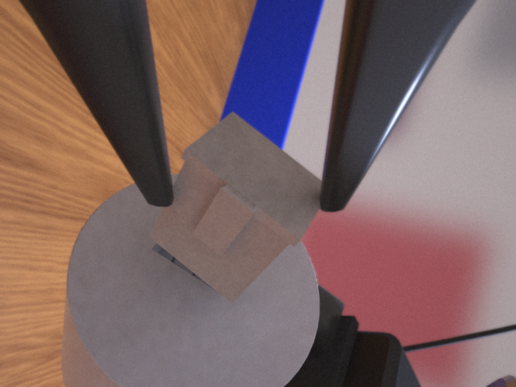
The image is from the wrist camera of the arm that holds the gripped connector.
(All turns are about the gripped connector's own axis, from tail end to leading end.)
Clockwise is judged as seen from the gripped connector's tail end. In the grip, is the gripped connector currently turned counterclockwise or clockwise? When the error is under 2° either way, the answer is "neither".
Clockwise

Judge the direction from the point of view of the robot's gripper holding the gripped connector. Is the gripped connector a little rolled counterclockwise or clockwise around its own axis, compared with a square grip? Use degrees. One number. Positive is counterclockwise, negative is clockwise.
-27.5
